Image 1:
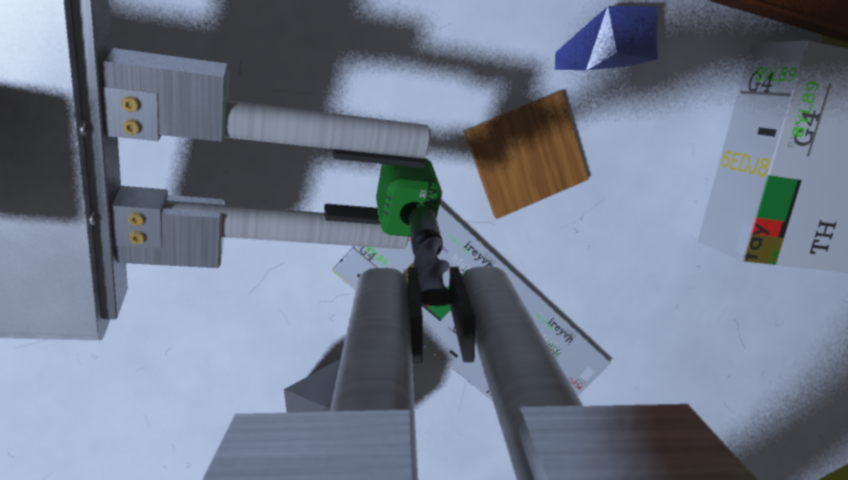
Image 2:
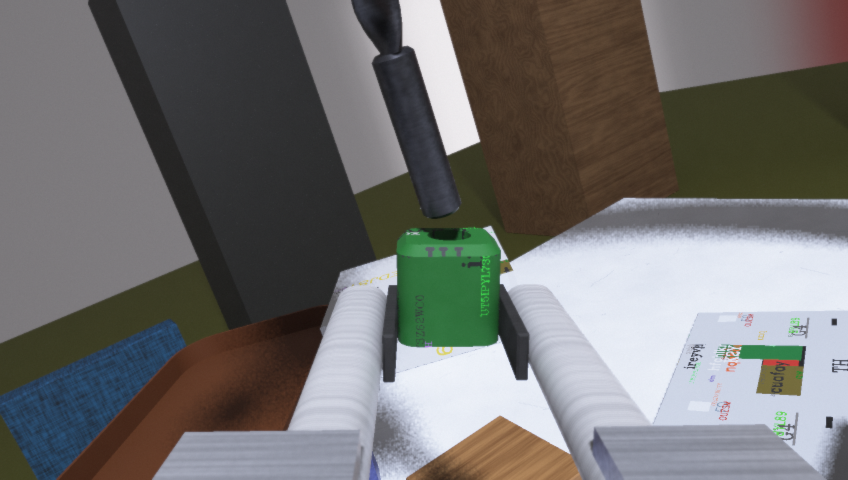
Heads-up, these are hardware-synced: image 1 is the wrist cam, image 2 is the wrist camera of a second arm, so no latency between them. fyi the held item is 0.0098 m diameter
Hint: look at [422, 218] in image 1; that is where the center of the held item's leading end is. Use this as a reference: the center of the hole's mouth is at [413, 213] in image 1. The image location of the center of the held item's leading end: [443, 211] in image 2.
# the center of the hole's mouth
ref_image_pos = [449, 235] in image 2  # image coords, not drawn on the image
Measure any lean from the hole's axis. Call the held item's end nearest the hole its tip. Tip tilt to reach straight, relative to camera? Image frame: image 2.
11° toward the camera.
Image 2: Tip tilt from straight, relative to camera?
11° away from the camera.
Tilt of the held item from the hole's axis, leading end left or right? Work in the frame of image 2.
right
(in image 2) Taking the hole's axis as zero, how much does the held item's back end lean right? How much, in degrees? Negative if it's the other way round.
-17
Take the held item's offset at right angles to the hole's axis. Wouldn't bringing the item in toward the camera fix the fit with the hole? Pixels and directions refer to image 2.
Yes
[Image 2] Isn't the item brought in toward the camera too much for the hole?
No
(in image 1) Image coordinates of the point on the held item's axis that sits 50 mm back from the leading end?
[429, 254]
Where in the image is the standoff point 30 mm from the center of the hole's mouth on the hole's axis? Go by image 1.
[425, 258]
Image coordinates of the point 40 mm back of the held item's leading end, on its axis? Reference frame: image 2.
[390, 48]
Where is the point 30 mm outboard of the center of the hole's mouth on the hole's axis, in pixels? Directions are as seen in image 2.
[450, 108]
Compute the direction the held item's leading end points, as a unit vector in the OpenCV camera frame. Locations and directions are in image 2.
[0.30, 0.87, 0.40]
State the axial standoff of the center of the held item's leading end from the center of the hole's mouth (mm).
5.4 mm
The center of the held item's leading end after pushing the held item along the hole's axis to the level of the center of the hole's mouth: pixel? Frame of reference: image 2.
[442, 232]
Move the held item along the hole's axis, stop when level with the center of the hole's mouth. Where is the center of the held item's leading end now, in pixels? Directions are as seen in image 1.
[420, 211]
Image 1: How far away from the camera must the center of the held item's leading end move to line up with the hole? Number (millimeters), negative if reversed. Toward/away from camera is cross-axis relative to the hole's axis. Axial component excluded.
0.3
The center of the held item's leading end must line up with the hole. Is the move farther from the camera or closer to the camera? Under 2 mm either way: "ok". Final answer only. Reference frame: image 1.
ok
